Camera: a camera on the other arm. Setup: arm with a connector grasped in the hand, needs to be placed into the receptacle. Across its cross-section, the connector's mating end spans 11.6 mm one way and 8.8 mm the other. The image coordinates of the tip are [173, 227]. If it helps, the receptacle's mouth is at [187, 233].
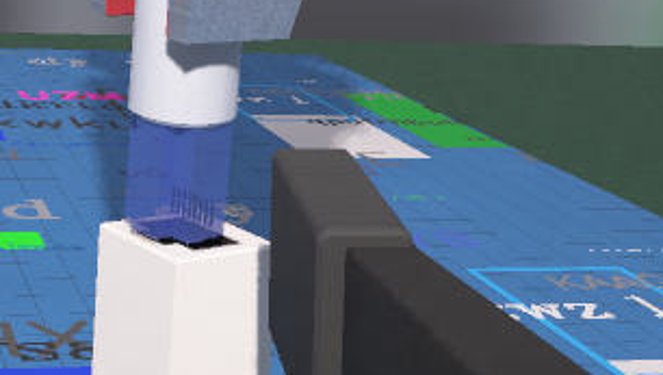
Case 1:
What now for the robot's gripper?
Tilt the connector's top 2° away from the viewer, pivoting on its tip. Turn it 9° clockwise, as seen from its top. Move the connector 1.9 mm to the right and 1.1 mm away from the viewer. Then push it straight in.
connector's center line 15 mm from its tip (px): [181, 114]
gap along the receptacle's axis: 1.0 mm
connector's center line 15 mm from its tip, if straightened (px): [180, 113]
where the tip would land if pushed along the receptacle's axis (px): [172, 234]
